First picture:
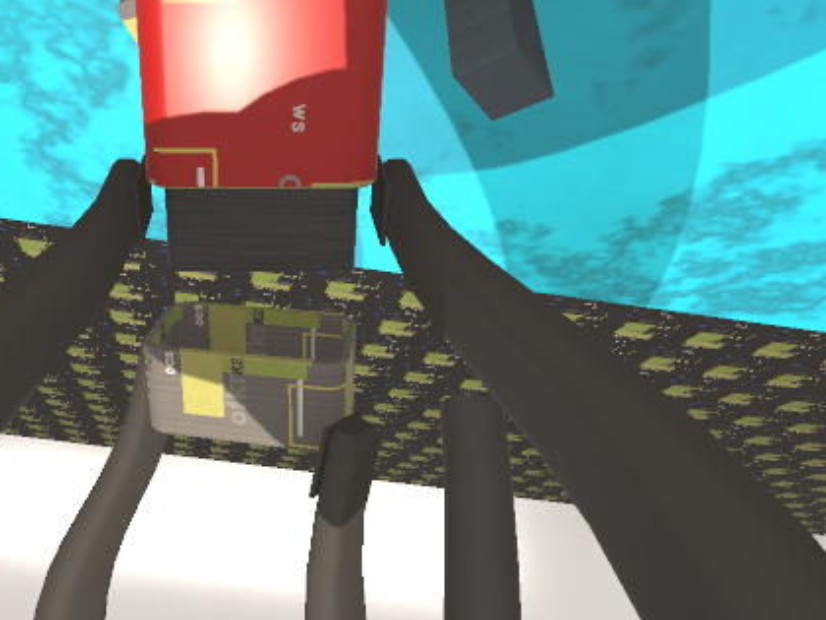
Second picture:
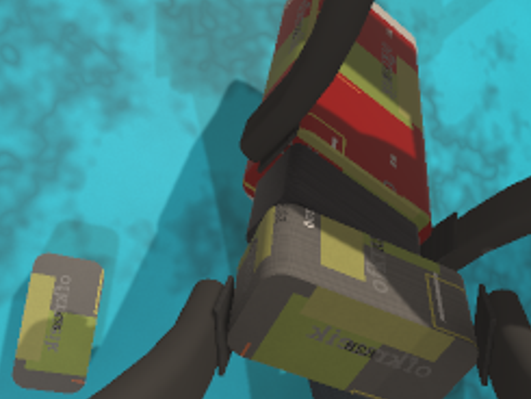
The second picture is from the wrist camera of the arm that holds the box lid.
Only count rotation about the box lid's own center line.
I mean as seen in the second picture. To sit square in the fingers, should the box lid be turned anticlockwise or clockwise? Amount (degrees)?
Anticlockwise, 27.0°
